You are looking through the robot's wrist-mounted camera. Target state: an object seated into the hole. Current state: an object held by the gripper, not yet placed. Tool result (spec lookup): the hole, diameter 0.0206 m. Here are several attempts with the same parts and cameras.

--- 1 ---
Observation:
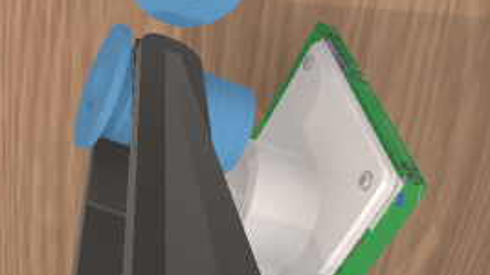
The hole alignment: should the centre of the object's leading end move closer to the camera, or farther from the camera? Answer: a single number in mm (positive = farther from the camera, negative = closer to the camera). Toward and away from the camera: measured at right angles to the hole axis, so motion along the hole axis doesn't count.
+9.4
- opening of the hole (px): (227, 196)

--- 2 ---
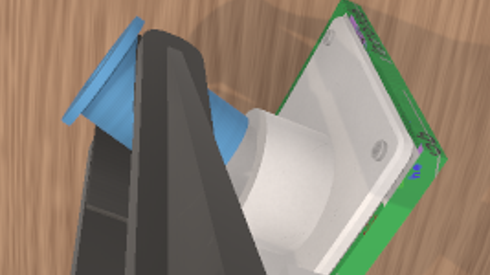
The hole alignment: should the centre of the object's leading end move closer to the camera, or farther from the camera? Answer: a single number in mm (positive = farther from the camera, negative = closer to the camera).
+1.3
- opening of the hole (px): (235, 169)

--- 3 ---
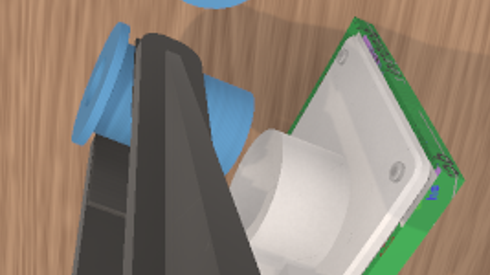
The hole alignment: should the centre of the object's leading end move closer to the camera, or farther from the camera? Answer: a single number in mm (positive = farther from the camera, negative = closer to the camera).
-1.6
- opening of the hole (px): (250, 190)

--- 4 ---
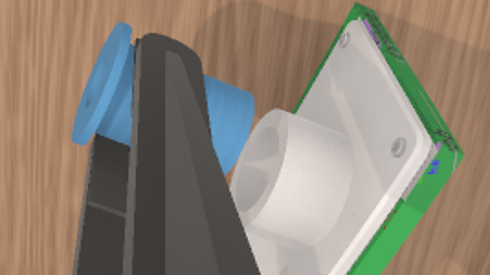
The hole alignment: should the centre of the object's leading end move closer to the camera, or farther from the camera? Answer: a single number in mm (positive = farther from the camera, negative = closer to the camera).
+2.8
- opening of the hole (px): (256, 168)

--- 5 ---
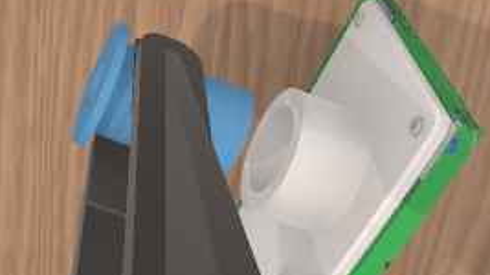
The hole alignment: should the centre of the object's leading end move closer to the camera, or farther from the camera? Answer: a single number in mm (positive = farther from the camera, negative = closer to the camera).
0.0
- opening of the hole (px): (270, 148)

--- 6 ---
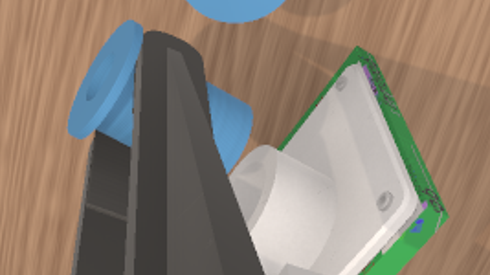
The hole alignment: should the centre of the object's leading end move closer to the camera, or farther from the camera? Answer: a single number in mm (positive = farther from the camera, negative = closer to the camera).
+0.9
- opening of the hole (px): (239, 202)

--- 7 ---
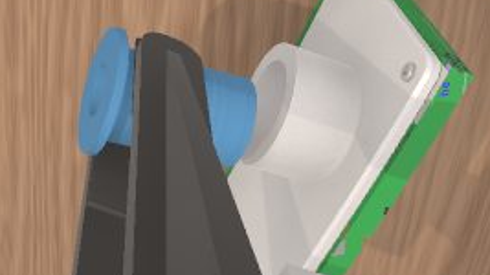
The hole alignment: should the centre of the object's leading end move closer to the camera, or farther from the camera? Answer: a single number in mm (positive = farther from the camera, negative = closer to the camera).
+1.9
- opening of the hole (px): (264, 103)

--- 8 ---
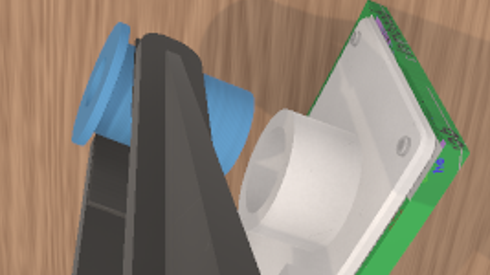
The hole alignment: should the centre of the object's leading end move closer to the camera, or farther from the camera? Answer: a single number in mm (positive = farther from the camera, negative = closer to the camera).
+2.4
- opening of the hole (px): (265, 169)
